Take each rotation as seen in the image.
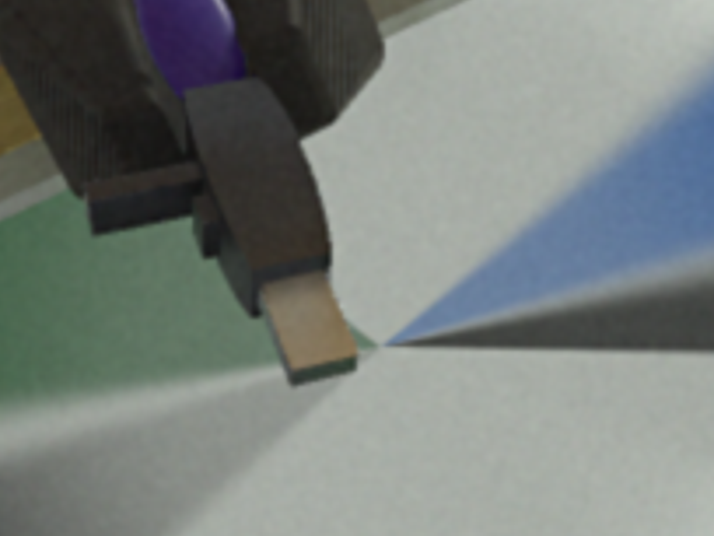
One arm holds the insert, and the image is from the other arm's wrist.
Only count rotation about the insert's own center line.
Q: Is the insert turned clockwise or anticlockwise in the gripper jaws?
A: Clockwise
